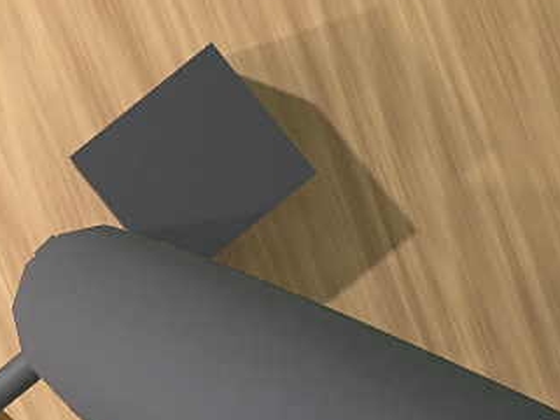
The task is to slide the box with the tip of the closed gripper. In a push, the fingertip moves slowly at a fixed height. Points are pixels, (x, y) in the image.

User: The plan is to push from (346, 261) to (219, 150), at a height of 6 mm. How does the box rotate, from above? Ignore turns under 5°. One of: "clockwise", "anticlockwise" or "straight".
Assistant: anticlockwise
